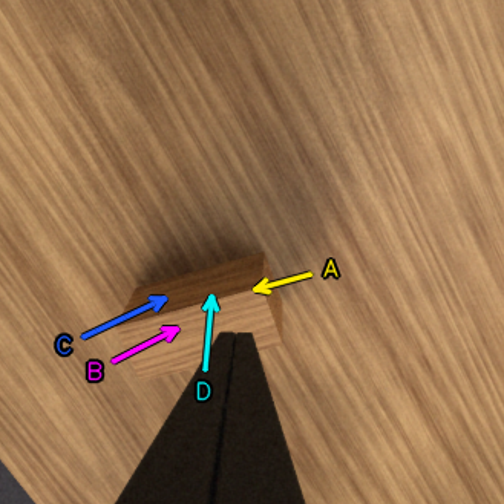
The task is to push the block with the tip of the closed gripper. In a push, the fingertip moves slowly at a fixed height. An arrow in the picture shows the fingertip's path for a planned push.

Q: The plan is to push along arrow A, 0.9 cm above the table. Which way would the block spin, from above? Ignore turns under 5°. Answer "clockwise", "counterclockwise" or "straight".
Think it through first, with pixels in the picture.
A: The push goes from (310, 274) to (255, 289).
In the picture, it goes mostly left.
The center of mass is at (204, 314). Projected to the push's height, it's at (207, 302).
The push's line passes through the center of mass.
Pushing left, through the center of mass, slides it with almost no turn.
Answer: straight
